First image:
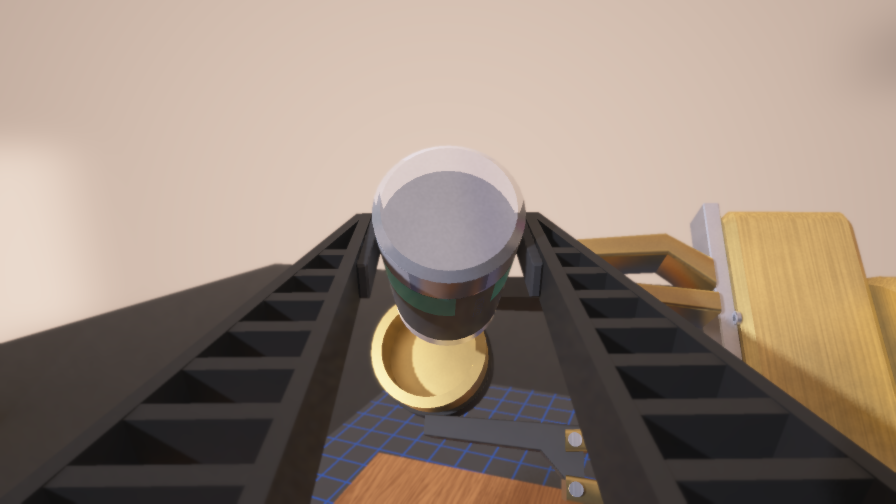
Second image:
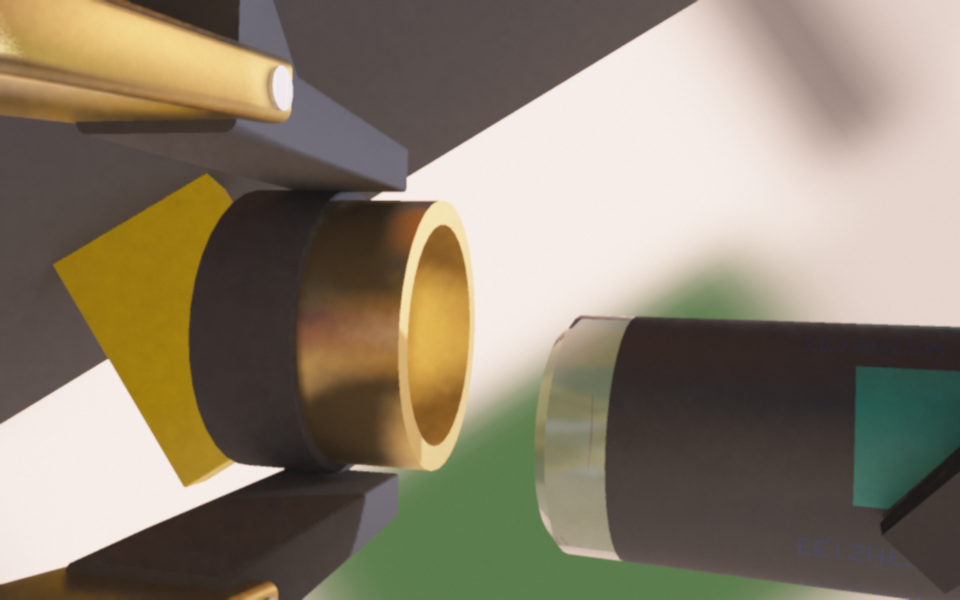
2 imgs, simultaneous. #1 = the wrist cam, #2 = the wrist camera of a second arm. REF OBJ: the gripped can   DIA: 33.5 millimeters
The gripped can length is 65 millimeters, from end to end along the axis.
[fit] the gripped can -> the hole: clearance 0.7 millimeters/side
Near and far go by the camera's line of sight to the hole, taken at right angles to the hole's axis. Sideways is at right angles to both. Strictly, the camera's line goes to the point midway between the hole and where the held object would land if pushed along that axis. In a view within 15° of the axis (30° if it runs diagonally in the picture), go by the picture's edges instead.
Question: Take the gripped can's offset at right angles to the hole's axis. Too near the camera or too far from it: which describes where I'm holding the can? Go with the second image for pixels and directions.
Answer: Too near the camera.
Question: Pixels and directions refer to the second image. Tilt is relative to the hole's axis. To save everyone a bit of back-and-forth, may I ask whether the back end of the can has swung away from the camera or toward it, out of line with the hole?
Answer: Toward
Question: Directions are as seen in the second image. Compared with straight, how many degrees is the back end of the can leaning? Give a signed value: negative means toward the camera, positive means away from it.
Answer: -8.0°
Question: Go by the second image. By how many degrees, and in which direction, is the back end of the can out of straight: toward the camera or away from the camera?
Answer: 8.0°, toward the camera
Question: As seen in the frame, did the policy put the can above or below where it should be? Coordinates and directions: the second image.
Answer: Below
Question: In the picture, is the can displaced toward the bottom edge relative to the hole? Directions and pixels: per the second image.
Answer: Yes
